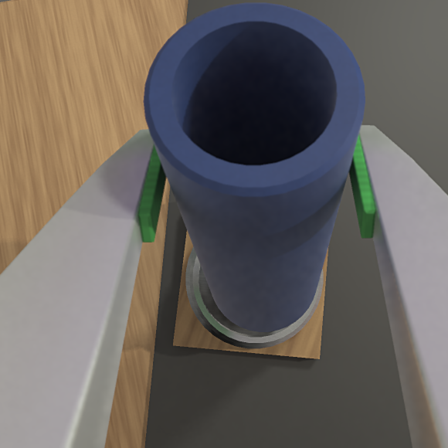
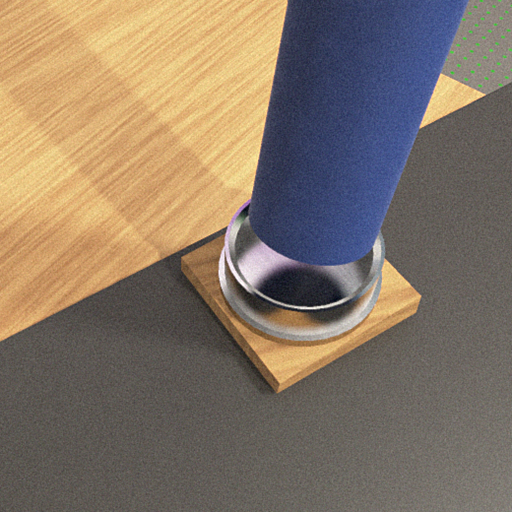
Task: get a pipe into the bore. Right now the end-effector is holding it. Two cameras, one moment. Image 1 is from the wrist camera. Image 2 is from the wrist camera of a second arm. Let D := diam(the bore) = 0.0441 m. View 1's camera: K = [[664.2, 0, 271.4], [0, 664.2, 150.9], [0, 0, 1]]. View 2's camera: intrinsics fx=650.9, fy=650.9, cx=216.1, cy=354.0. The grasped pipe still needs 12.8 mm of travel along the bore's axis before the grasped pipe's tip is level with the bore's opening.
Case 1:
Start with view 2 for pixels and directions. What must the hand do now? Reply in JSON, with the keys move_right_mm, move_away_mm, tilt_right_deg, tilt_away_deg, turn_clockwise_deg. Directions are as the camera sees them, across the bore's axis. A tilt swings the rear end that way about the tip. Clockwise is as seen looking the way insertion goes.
{"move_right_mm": -1.2, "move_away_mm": 1.1, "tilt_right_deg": -5, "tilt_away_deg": -13, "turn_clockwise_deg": 0}
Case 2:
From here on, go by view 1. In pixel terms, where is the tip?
[263, 276]
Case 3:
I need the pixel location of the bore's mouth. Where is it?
[256, 277]
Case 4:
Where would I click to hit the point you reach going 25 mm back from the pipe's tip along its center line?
[262, 258]
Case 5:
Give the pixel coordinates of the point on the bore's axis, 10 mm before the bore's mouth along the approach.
[258, 276]
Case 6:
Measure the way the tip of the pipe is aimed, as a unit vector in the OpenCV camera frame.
[0.00, 0.41, 0.91]
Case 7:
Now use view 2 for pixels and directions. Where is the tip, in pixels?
[312, 221]
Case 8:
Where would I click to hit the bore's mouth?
[304, 244]
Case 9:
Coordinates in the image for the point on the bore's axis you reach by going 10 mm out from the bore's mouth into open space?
[308, 224]
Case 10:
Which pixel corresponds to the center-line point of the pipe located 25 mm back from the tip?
[333, 147]
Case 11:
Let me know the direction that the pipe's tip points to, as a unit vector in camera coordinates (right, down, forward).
[-0.11, 0.64, 0.76]
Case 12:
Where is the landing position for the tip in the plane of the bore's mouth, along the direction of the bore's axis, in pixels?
[307, 247]
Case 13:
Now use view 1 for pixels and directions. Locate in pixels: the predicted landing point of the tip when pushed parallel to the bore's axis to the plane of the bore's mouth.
[261, 277]
